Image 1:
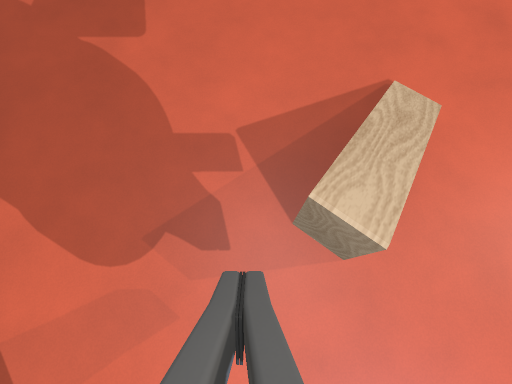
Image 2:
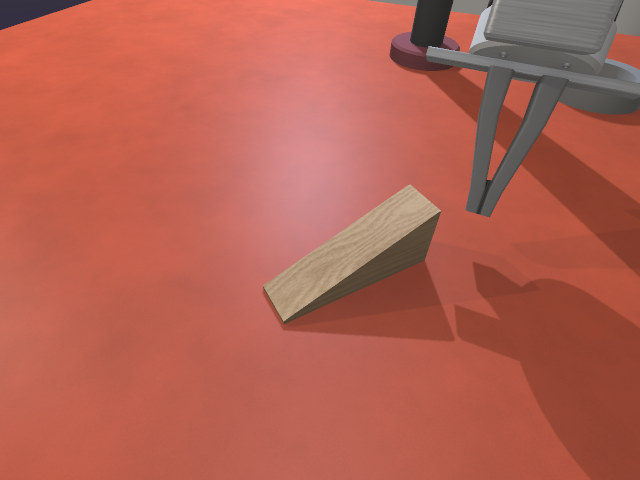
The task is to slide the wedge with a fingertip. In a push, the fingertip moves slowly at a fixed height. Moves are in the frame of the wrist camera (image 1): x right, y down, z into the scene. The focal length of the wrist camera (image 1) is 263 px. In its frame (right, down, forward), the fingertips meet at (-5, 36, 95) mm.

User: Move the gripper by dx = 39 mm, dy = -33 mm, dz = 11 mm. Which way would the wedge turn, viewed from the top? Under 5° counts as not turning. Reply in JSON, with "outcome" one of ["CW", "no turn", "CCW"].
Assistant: {"outcome": "no turn"}

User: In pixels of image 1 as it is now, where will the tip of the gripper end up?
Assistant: (340, 198)

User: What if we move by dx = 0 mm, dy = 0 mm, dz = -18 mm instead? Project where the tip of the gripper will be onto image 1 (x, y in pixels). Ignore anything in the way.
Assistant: (240, 314)

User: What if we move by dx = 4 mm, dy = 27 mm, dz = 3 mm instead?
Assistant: (254, 359)
